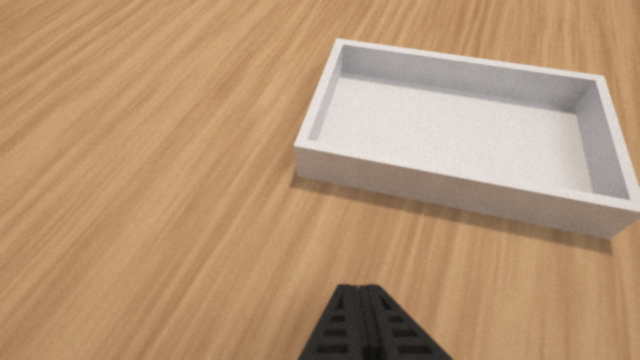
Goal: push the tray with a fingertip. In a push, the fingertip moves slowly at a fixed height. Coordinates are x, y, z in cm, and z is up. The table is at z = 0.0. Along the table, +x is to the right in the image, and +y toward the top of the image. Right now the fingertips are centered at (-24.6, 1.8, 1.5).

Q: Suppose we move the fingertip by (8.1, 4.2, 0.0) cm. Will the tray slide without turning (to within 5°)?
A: No.
